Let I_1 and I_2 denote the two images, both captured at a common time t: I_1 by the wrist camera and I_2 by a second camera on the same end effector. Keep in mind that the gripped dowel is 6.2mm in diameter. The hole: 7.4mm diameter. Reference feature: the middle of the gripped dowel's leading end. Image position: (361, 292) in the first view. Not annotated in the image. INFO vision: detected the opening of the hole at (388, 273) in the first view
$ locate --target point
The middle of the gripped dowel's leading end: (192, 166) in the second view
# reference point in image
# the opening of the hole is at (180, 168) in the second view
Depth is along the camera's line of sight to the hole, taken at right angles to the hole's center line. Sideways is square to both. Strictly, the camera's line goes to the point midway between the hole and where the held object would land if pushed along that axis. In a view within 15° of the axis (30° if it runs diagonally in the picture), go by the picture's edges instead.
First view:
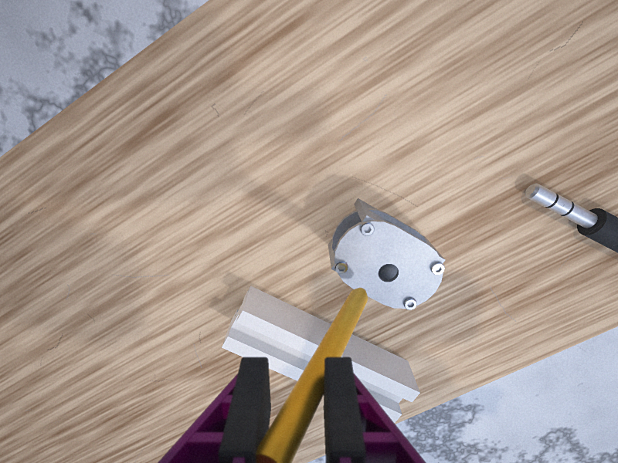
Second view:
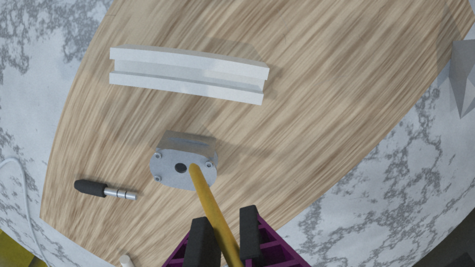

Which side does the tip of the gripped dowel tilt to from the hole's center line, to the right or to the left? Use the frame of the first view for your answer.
right
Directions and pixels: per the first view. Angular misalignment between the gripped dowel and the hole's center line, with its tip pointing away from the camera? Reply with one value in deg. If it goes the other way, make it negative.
+12
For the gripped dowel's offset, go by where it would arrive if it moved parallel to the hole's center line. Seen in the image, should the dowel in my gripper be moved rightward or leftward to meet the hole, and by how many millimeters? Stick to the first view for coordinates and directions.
Rightward, 11.3 mm
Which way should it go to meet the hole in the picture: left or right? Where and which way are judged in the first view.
Right
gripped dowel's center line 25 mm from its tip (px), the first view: (341, 328)
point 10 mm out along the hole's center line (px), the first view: (394, 286)
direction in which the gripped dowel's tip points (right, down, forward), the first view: [0.35, -0.25, 0.90]
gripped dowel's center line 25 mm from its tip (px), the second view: (204, 193)
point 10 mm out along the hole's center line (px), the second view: (177, 178)
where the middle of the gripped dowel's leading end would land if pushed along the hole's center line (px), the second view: (194, 158)
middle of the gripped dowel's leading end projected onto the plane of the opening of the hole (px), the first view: (358, 281)
